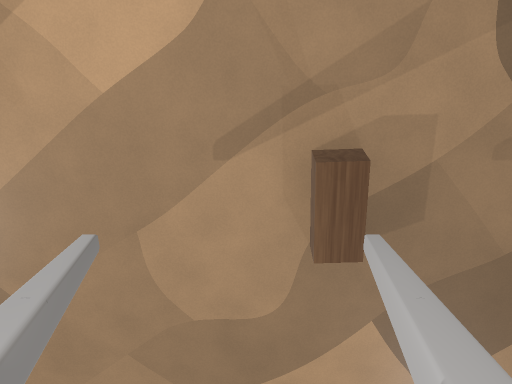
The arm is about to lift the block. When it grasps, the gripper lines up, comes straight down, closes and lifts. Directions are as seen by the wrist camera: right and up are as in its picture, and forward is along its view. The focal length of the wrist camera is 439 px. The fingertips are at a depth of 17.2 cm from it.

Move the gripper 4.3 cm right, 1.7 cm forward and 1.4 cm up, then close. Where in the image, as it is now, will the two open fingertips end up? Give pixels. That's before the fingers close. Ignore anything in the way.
(212, 204) and (453, 204)

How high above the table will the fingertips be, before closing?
0.7 cm

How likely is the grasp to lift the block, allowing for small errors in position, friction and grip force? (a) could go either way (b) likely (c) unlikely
b
